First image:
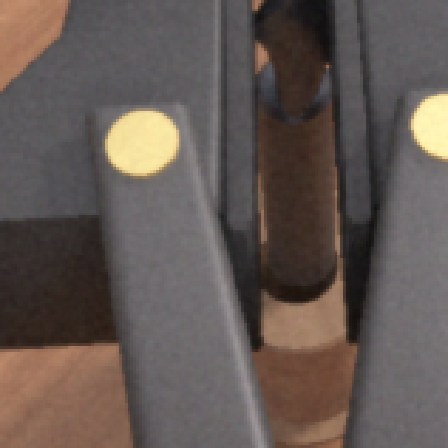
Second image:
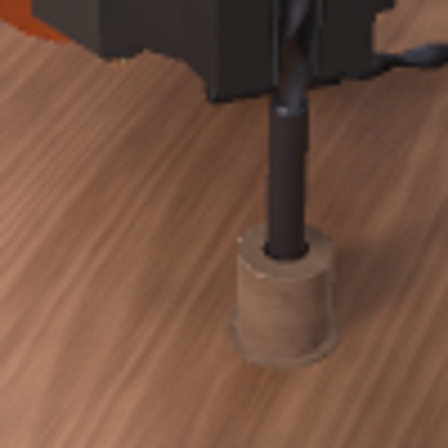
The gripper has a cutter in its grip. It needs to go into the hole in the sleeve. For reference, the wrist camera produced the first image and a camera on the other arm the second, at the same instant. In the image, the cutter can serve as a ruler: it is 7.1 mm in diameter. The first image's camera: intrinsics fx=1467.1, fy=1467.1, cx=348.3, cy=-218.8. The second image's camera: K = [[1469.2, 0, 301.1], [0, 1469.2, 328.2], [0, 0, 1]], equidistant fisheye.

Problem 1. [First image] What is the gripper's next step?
Move the cutter 1 mm towards the camera. Then push it straight in.
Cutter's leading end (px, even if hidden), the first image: (301, 257)
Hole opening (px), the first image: (297, 264)
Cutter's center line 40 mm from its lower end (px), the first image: (291, 42)
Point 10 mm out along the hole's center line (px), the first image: (294, 219)
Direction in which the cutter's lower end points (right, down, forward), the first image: [0.00, 0.69, 0.73]
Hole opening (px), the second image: (285, 248)
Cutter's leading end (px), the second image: (285, 250)
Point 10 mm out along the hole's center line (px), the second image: (287, 206)
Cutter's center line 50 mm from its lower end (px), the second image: (292, 19)
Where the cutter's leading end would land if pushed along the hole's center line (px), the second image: (285, 250)
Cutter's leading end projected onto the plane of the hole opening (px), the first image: (301, 257)
